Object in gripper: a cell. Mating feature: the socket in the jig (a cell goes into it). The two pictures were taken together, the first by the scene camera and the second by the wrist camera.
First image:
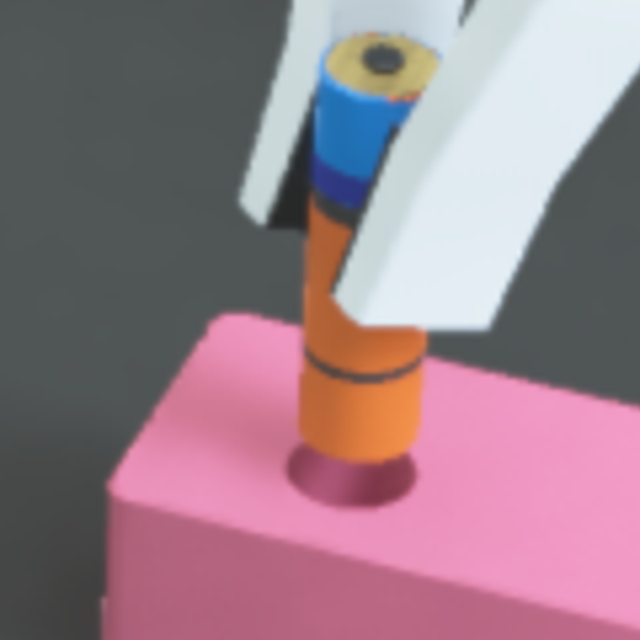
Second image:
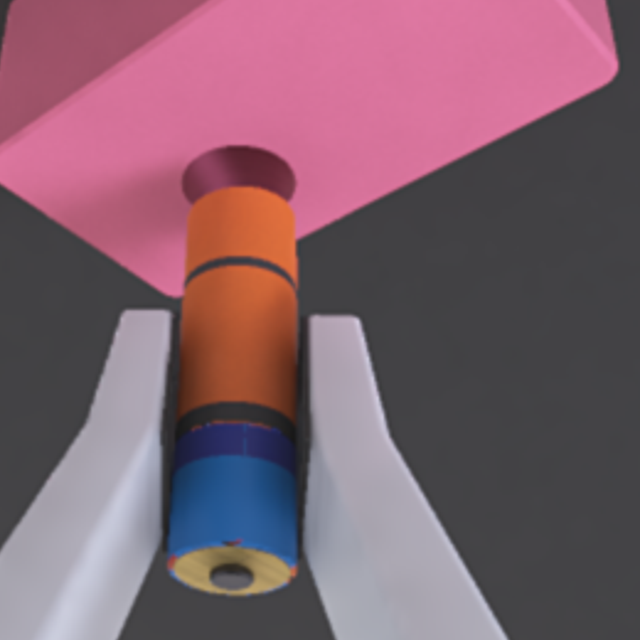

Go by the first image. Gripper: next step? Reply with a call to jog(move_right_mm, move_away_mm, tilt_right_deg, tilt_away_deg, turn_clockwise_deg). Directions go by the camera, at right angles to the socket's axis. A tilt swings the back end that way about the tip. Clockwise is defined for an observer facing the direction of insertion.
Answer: jog(-0.5, 0.3, 0, 0, 0)
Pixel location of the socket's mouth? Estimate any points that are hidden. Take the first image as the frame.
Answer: x=351, y=470
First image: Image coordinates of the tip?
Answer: x=358, y=428
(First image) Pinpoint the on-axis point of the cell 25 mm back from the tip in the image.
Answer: x=370, y=250
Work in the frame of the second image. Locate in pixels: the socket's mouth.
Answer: x=238, y=184
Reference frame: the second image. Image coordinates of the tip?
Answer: x=241, y=220
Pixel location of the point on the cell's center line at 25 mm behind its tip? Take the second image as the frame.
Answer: x=237, y=380
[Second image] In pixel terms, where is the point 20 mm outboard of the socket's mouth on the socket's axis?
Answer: x=234, y=305
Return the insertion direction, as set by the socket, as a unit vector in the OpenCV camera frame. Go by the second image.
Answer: [0.07, -0.84, 0.53]
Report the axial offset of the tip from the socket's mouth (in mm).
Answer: 6.4
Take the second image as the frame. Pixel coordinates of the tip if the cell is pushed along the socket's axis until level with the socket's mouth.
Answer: x=242, y=183
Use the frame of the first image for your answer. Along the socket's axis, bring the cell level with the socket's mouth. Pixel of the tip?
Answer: x=355, y=472
